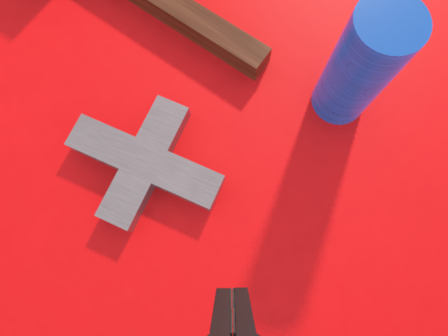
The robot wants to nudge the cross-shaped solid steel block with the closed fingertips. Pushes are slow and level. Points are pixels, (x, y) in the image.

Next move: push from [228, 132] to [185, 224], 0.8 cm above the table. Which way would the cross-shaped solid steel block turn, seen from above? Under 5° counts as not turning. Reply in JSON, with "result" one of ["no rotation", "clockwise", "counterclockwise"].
{"result": "clockwise"}
